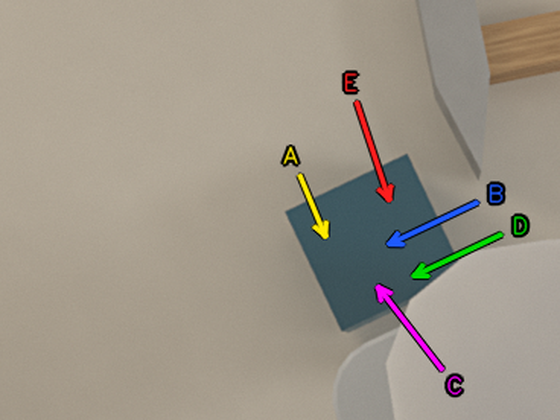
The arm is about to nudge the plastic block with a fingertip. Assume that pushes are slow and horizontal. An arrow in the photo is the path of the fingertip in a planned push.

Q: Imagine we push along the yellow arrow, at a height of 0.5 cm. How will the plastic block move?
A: It slides, and turns counterclockwise by about 15° (seen from above).
